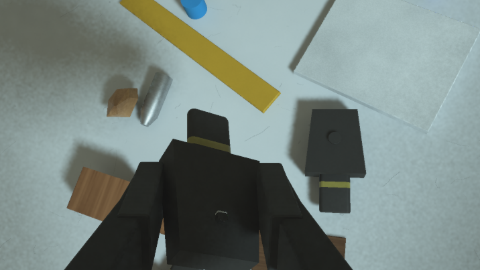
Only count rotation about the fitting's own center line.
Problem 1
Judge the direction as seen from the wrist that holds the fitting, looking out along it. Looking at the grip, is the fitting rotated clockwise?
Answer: Yes
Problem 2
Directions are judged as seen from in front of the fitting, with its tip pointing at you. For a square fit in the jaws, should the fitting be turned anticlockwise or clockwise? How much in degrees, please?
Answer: Clockwise, 25°
